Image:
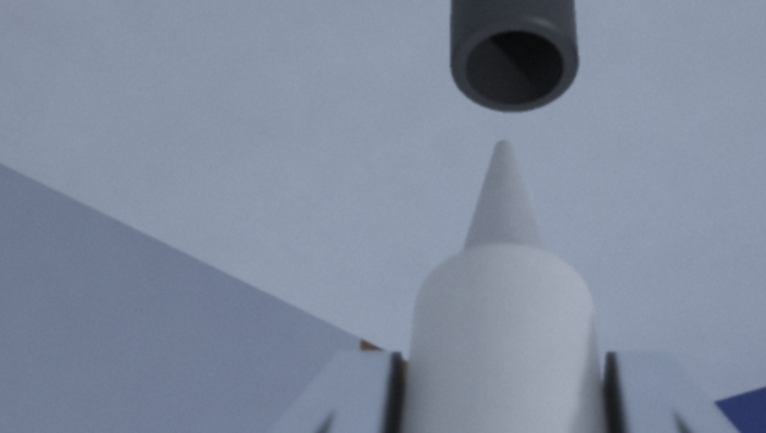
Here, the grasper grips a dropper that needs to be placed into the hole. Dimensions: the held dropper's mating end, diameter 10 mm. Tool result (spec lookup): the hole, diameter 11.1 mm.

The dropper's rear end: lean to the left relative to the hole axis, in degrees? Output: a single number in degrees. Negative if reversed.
1
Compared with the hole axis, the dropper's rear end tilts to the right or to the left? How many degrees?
Left, 1°
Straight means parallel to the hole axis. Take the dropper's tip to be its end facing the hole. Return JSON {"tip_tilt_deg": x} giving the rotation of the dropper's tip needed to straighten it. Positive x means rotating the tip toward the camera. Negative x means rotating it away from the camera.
{"tip_tilt_deg": 20}
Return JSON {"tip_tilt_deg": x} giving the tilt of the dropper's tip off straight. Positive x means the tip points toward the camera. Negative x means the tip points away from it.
{"tip_tilt_deg": -20}
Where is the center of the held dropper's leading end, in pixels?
(503, 148)
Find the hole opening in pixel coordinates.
(514, 69)
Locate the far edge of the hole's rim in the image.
(515, 104)
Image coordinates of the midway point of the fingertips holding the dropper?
(503, 393)
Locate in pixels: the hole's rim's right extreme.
(564, 67)
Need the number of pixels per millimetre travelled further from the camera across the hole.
6.7
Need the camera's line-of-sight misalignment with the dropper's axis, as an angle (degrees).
30°
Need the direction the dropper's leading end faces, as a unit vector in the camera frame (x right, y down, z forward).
[0.00, -0.72, 0.69]
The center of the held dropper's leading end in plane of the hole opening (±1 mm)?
No
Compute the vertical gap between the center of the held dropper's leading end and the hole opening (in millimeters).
10.8 mm
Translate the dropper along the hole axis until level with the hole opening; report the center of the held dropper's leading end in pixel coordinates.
(501, 71)
